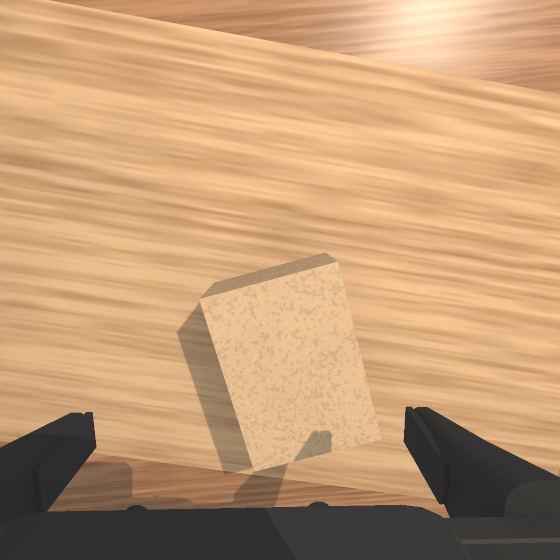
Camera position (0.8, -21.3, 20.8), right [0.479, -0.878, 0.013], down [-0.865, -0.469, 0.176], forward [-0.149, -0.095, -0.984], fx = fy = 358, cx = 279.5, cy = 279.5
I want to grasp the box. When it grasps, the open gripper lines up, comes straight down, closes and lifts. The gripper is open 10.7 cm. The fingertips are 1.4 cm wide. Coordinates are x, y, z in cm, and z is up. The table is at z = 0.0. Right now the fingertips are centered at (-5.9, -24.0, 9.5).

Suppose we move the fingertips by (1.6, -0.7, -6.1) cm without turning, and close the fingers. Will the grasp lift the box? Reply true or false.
true
